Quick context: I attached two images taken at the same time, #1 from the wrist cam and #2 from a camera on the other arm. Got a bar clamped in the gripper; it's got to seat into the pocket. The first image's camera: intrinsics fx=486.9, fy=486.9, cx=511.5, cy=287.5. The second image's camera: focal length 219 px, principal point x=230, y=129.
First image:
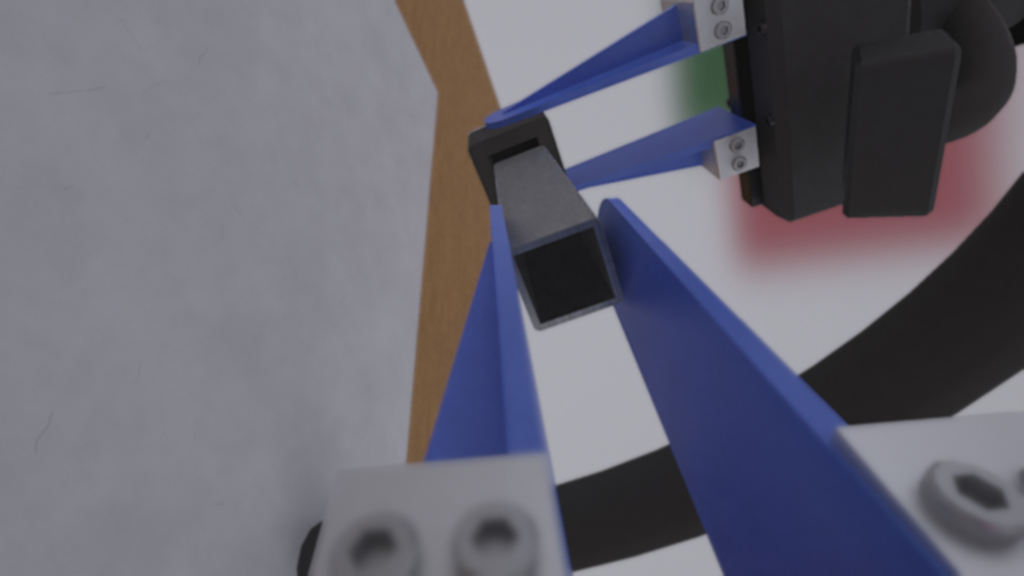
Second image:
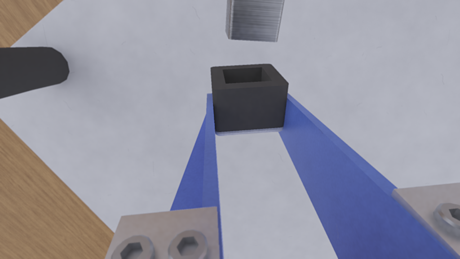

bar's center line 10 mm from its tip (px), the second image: x=252, y=10
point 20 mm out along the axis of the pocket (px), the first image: x=526, y=187
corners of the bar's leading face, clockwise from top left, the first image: x=492, y=164, x=544, y=144, x=562, y=195, x=511, y=214
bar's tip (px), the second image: x=249, y=36
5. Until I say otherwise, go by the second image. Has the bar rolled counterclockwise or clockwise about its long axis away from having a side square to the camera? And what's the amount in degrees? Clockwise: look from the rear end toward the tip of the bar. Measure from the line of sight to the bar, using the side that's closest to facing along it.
counterclockwise, 11°
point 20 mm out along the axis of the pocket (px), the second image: x=245, y=29
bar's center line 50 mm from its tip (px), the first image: x=544, y=222
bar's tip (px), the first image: x=527, y=180
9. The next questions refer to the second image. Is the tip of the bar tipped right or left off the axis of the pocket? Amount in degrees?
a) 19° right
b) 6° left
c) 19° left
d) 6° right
b
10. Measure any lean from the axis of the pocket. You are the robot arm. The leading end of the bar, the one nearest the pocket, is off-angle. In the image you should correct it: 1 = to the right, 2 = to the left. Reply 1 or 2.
1
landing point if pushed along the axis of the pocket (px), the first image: x=523, y=166
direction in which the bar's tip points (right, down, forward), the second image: [-0.07, 0.84, 0.54]
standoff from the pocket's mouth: 17.5 mm
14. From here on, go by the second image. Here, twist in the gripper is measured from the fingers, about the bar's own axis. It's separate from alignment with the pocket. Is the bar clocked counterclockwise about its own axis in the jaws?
yes
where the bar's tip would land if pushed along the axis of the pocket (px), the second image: x=248, y=75
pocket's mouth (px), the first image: x=521, y=170
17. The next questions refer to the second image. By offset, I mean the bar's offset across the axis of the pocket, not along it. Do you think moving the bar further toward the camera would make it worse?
Yes
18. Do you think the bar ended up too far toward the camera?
Yes
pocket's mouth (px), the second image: x=245, y=74
